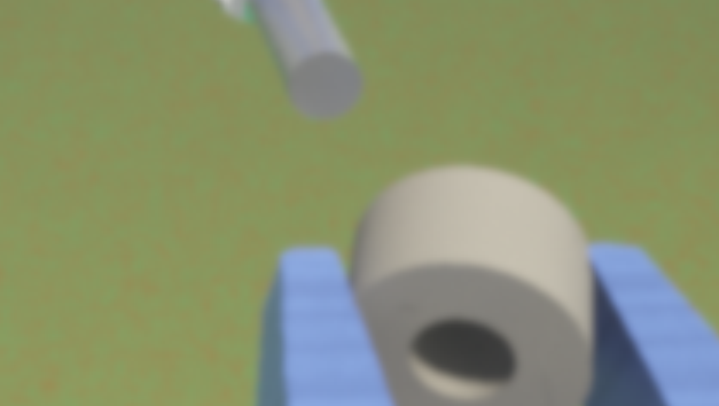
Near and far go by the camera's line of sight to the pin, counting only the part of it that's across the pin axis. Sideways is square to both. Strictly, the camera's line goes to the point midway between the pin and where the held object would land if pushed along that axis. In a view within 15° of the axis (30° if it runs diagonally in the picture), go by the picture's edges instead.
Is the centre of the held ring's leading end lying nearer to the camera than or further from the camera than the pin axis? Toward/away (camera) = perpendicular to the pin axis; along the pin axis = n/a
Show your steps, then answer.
Leading end at x=469, y=257, pin at x=325, y=85
Gap along the axis ≈ 27.0 mm
Pushed straight on, it lands at x=378, y=94
Its miss has a component of 30.6 px further from the camera
Scale that way ≈ 11.0 px/mm
Offset = 30.6 / 11.0 = 2.8 mm
=> further

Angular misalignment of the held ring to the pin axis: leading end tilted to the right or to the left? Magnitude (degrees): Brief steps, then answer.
Leading end at x=469, y=257
10 mm back along its center line: x=462, y=354
If it were straight, that would be at x=514, y=335
The difference has a component of 54.0 px to the left
At about 16.09 px/mm, that's 54.0 / 16.09 = 3.4 mm
Its rear end leans asin(3.4 / 10) = 20° that way, so its leading end points to the right
=> 20° right

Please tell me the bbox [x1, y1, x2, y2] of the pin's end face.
[287, 51, 362, 119]

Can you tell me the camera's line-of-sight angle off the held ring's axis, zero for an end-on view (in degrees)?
38
